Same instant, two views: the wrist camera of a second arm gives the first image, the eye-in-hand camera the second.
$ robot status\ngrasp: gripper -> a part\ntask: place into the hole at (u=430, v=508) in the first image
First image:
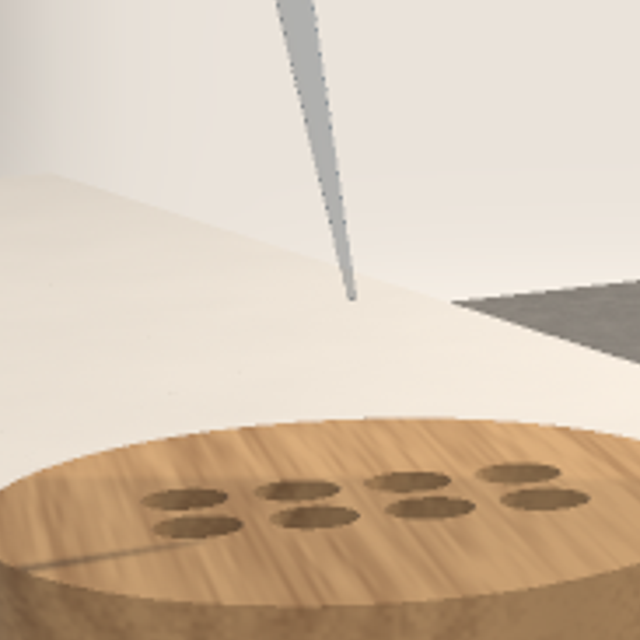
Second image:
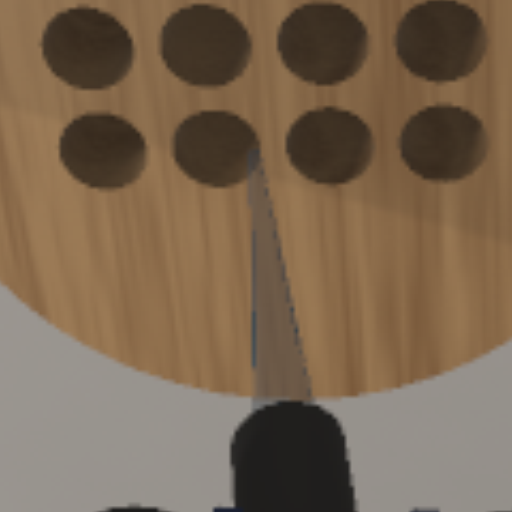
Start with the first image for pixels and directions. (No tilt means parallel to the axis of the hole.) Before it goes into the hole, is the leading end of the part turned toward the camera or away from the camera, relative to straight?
away
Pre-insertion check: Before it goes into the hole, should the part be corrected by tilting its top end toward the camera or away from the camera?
Its top end should be tilted 1.7° away from the camera.
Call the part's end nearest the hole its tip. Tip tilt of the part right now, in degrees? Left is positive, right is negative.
-8.5°
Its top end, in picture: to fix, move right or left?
right
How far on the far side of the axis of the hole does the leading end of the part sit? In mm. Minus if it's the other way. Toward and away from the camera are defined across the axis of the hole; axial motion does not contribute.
-1.6
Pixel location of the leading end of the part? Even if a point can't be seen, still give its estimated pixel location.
(352, 299)
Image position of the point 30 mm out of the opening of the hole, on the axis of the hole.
(421, 264)
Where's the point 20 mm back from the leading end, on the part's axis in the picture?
(320, 136)
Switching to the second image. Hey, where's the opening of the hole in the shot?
(205, 46)
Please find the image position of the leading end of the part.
(255, 152)
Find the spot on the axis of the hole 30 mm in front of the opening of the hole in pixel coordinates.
(170, 172)
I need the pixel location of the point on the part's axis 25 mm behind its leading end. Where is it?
(269, 284)
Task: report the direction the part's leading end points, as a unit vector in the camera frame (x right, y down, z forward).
[-0.15, -0.50, 0.86]
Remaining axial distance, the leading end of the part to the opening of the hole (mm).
26.3 mm
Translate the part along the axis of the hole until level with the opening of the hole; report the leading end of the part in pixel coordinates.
(275, 44)
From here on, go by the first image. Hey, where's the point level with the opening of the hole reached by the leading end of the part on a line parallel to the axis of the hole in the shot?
(361, 513)
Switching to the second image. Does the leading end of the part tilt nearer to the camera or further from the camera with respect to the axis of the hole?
Further
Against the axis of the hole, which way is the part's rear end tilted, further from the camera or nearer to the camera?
Nearer
